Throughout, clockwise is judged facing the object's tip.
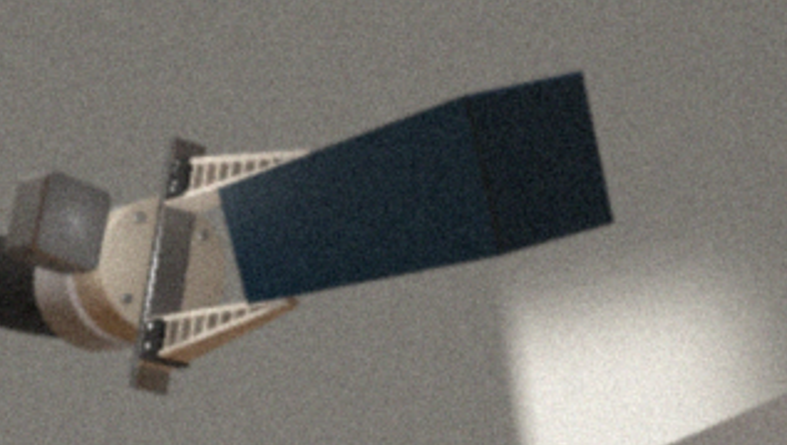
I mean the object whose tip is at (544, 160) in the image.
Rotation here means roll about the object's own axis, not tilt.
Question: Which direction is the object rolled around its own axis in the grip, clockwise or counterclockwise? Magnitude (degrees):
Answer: 27° counterclockwise
